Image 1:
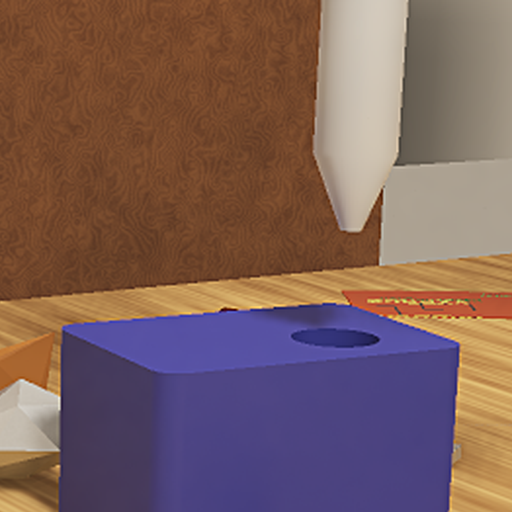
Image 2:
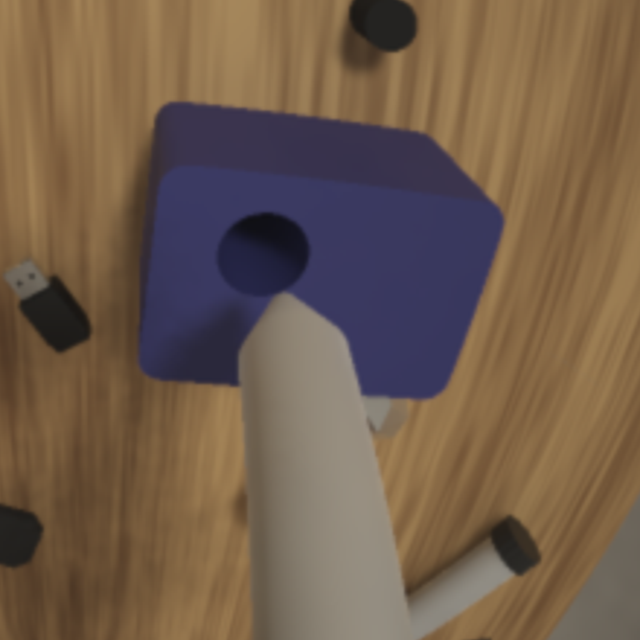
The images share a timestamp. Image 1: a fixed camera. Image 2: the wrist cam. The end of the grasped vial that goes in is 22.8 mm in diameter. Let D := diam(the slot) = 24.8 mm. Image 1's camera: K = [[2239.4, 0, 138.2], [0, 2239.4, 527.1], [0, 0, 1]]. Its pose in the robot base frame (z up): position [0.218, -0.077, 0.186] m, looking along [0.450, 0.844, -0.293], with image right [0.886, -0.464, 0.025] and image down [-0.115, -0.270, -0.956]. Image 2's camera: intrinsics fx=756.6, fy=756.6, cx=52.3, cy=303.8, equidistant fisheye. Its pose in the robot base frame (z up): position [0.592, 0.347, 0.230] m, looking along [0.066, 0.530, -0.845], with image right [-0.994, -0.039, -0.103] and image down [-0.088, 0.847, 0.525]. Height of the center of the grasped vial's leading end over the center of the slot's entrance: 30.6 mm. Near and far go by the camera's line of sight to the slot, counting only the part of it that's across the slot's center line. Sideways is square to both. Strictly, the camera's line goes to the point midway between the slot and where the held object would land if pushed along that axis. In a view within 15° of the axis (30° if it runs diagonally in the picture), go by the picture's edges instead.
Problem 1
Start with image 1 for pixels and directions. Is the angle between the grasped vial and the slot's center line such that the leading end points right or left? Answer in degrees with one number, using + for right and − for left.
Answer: -0.5
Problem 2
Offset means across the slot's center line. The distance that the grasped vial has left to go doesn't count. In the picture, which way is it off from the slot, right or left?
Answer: right
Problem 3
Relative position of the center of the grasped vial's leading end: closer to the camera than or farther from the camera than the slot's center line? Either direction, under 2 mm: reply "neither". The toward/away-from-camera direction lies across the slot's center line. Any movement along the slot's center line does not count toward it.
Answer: closer
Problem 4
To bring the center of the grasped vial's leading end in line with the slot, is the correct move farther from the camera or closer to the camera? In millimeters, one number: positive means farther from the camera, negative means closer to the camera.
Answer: +3
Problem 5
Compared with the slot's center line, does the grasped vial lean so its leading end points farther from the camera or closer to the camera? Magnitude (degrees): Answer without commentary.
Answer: 3.5° closer
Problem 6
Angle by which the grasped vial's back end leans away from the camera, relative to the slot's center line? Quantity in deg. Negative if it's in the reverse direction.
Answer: +3.5
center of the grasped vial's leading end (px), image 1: [350, 230]
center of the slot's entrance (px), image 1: [335, 337]
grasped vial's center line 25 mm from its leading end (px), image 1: [356, 137]
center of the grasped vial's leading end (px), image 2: [283, 303]
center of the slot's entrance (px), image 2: [263, 255]
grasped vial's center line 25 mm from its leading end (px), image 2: [296, 374]
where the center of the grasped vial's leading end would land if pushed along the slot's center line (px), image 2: [264, 241]
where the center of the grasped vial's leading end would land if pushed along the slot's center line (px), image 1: [345, 340]
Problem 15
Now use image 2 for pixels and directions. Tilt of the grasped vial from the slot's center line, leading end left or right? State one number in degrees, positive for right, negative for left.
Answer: +3.2
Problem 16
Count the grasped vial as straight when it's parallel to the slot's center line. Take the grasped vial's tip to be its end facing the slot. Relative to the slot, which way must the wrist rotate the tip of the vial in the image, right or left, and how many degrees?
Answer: Left, 3.2 degrees
